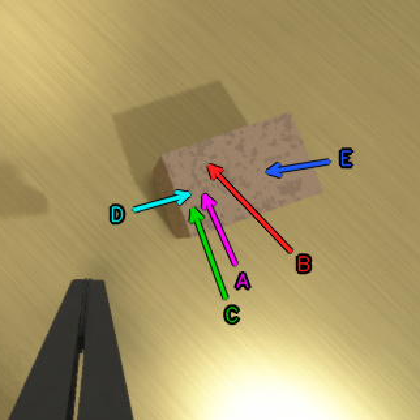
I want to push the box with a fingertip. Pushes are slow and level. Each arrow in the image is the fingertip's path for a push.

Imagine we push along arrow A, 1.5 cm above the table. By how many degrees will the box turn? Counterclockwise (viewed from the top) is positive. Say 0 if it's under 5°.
-25

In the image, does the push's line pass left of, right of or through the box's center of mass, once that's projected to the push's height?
Left of it

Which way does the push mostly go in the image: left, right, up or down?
up
